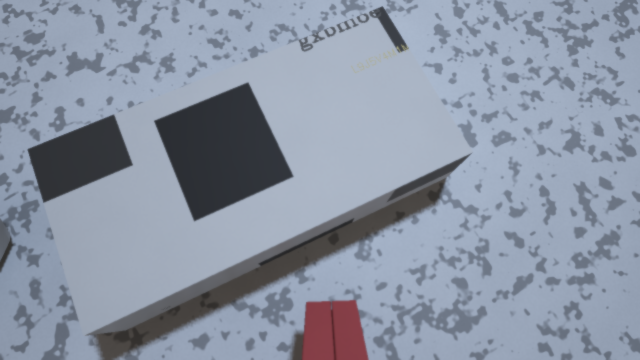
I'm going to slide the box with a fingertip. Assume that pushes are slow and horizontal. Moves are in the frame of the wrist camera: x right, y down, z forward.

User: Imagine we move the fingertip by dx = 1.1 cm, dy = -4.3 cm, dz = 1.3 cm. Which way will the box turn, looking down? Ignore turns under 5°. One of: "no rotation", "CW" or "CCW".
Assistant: CCW

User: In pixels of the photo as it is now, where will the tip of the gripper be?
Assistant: [365, 166]

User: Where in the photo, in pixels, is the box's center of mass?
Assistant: [257, 164]

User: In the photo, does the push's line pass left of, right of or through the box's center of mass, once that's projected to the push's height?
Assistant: Right of it
